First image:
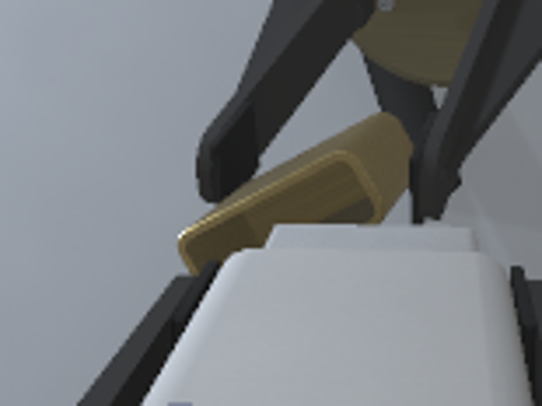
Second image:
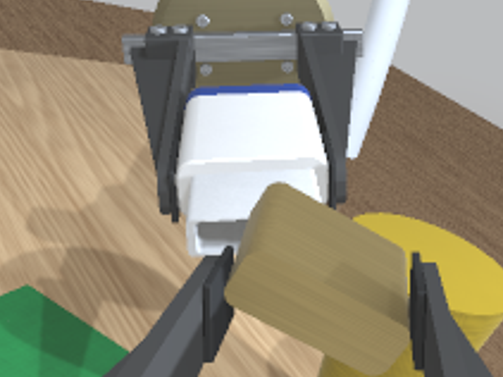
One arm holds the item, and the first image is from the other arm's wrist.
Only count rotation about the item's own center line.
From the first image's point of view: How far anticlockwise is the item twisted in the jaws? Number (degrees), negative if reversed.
31
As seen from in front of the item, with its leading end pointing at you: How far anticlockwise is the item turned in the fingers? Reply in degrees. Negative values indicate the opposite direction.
31
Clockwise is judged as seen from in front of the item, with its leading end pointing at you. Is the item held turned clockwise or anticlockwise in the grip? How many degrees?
anticlockwise, 31°
